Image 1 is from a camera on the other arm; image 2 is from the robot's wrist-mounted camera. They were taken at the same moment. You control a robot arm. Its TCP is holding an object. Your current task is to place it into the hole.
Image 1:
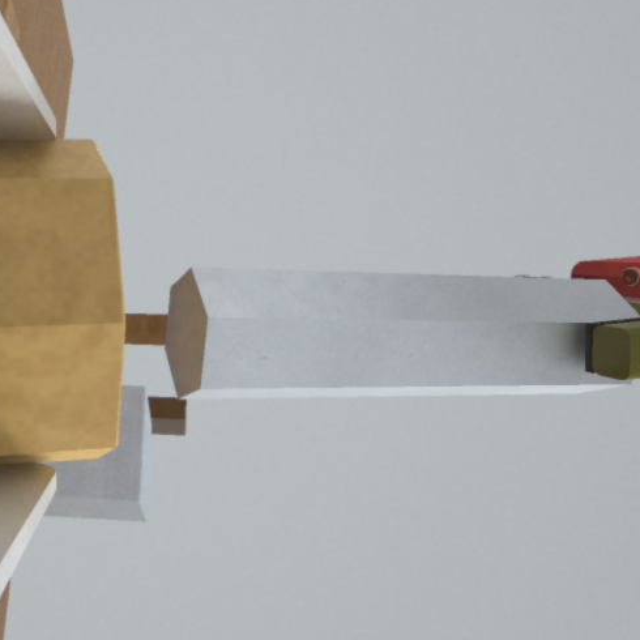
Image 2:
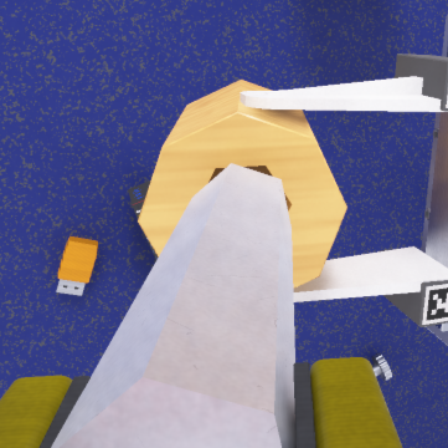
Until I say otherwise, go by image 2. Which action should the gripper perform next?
Tilt the object's rear end 3 degrees right and 3 degrees to the far side, pivoting on its leading end. Turn it 21 degrees counterclockwise, as seen from its rear end. Move the object 0.0048 m to the far side. Then slide it straight in.
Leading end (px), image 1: (184, 334)
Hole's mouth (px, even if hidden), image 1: (97, 314)
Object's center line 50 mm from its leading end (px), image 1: (400, 336)
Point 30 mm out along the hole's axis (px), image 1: (241, 309)
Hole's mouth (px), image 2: (243, 207)
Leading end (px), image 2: (242, 212)
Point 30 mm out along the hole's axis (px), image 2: (242, 247)
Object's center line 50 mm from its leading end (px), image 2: (223, 290)
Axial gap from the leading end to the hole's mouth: 0.0177 m
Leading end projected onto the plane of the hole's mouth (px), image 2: (243, 192)
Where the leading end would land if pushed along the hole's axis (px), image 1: (98, 338)
